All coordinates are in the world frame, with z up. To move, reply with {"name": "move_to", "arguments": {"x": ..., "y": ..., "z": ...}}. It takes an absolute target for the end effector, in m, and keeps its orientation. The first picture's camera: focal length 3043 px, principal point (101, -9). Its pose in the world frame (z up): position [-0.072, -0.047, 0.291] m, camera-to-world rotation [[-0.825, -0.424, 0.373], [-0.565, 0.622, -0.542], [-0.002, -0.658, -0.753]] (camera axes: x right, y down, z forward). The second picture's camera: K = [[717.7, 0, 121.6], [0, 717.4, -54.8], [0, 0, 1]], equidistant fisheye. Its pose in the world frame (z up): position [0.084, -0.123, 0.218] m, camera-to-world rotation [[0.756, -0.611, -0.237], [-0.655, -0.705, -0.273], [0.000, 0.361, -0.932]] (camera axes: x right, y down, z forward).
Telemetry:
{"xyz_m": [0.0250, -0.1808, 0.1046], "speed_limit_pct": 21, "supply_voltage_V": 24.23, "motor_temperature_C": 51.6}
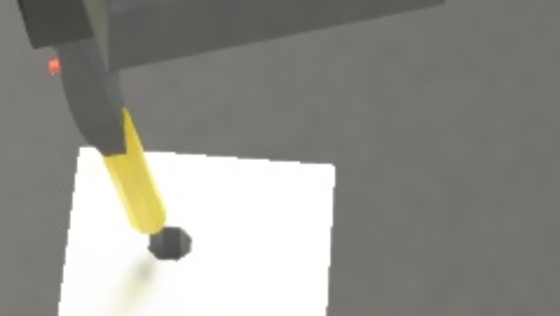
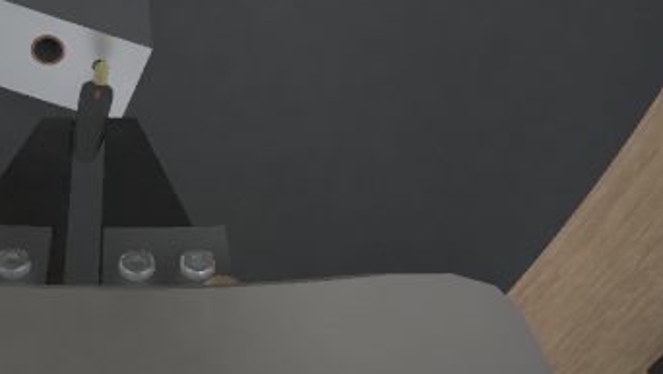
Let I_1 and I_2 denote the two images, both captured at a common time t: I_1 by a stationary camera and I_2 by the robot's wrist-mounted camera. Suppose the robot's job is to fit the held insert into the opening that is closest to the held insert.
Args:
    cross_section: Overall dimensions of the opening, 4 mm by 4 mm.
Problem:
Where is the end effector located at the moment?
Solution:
[0.0250, -0.1808, 0.1046]
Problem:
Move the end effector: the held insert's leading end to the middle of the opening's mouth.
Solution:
{"name": "move_to", "arguments": {"x": 0.0233, "y": -0.1818, "z": 0.1011}}
